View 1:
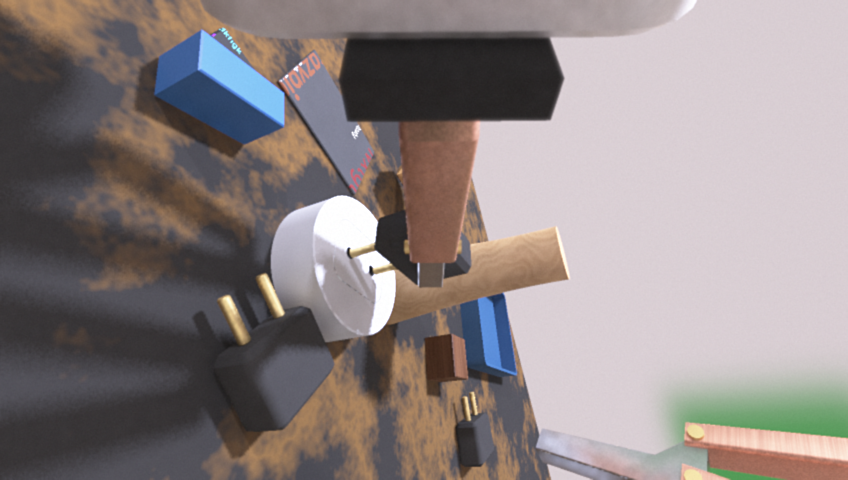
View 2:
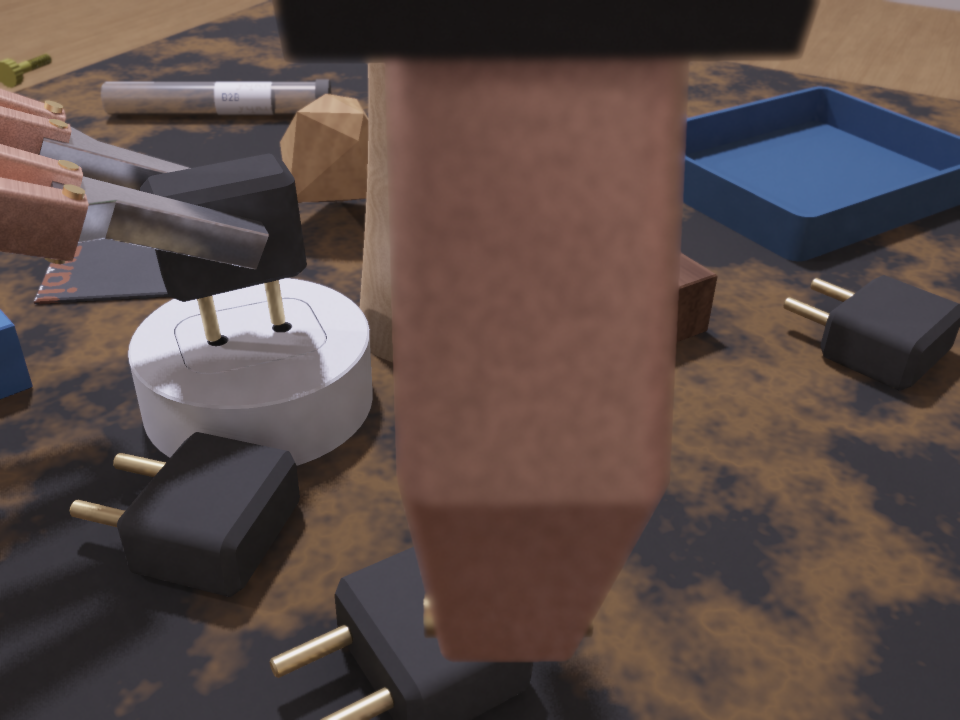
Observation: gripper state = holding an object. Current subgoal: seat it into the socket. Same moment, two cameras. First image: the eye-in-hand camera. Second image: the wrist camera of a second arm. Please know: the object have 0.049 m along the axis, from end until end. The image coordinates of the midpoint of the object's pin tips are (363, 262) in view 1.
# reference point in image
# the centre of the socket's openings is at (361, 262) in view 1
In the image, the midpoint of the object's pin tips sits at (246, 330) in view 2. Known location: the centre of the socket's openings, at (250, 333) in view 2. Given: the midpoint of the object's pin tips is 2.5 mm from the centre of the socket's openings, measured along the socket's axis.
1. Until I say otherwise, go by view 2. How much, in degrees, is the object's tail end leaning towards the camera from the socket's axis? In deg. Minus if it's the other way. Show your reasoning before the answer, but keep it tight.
Tip at (246, 330)
30 mm back along its center line: (228, 239)
If it were straight, that would be at (233, 238)
The difference has a component of 0.7 px closer to the camera
At about 1.69 px/mm, that's 0.7 / 1.69 = 0.4 mm
Its tail end leans asin(0.4 / 30) = 1° that way, so its tip points farther from the camera
Answer: 1
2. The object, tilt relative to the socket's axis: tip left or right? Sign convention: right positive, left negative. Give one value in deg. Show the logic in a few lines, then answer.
Tip at (246, 330)
30 mm back along its center line: (228, 239)
If it were straight, that would be at (233, 238)
The difference has a component of 5.2 px left
At about 3.77 px/mm, that's 5.2 / 3.77 = 1.4 mm
Its tail end leans asin(1.4 / 30) = 3° that way, so its tip points right
Answer: 3
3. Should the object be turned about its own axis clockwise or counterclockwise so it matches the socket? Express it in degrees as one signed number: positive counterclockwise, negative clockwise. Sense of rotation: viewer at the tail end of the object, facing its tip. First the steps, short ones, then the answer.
Across its tip, its midline runs from (206, 340) to (285, 320)
Matched to the socket, that would run from (206, 340) to (285, 320)
So it's rolled about 0°
Answer: 0
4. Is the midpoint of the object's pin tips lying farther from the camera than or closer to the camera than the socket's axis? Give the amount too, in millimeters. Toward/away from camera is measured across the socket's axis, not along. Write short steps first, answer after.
View 2: tip at (246, 330), socket at (250, 333)
View 1: tip at (363, 262), socket at (361, 262)
Let g be the gap along the axis, d the offset away from view 2's camera, and s the offset to the right in view 2
s ≈ -0.9 mm
In view 2 it looks 1.2 mm out along the axis: 0.84 g + 0.54 d = 1.2
In view 1 it looks 0.6 mm across the axis (down is positive): -0.71 d + 0.7 s = 0.6
Solving: g = 2.5 mm, d = -1.7 mm
Answer: closer, 1.7 mm
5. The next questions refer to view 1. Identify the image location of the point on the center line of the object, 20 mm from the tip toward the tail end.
(398, 253)
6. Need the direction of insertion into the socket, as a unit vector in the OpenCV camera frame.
[-0.90, 0.23, 0.37]
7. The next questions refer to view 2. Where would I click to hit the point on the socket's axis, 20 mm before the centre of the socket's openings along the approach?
(242, 274)
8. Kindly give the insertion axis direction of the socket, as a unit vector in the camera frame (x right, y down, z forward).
[-0.02, 0.82, 0.57]
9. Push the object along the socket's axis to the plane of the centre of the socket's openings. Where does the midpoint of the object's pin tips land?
(247, 337)
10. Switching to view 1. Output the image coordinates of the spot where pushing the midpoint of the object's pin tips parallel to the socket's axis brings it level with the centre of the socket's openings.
(359, 263)
